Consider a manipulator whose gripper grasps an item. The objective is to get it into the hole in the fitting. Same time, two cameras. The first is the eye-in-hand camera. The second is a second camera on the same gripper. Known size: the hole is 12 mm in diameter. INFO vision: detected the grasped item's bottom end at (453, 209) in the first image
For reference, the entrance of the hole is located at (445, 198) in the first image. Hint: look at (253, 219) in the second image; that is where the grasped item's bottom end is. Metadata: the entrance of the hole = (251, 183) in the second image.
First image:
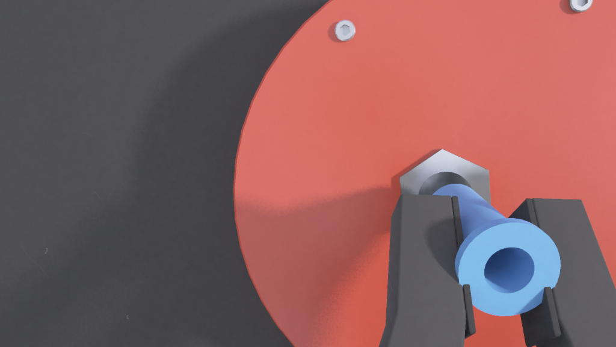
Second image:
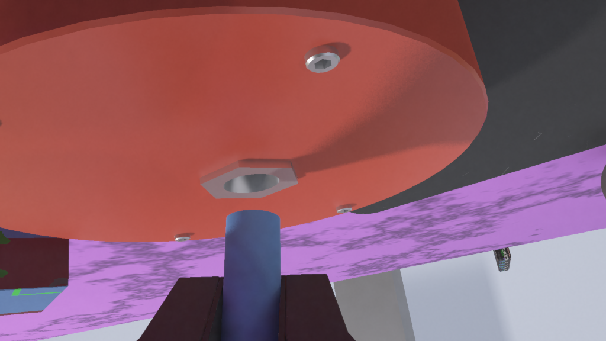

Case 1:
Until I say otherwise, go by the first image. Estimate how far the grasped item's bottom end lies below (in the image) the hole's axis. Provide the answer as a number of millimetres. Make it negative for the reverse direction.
+1
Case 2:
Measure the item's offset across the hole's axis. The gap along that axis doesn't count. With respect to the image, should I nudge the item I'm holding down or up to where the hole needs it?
up
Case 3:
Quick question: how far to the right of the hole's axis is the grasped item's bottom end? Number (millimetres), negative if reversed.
0
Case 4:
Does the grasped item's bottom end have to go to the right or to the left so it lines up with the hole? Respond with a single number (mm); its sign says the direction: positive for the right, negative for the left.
0
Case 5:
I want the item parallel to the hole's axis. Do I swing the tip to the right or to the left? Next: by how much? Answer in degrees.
Right, 7°
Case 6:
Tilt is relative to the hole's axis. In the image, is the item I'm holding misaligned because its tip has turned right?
No
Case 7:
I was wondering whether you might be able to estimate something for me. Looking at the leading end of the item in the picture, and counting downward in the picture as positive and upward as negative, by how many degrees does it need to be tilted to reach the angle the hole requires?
+7°
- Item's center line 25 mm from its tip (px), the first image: (500, 260)
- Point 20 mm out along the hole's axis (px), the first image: (462, 218)
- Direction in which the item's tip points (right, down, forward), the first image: [0.01, -0.24, 0.97]
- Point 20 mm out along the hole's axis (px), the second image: (262, 277)
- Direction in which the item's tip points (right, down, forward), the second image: [-0.03, -0.90, 0.44]
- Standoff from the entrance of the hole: 8 mm
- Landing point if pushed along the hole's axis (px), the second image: (249, 183)
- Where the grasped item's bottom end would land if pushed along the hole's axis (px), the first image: (447, 202)
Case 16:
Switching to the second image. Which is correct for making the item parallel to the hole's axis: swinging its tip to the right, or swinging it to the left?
Left
